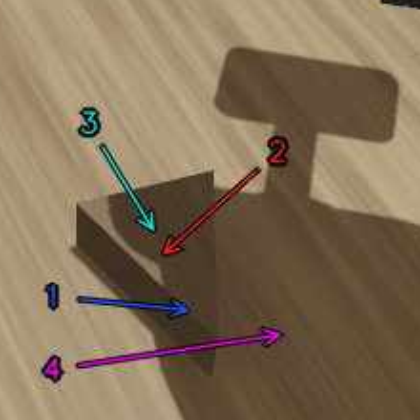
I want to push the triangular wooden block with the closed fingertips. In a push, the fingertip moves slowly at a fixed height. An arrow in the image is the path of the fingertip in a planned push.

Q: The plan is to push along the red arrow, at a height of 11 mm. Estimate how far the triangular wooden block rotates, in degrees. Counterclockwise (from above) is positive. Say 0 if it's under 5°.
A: 21
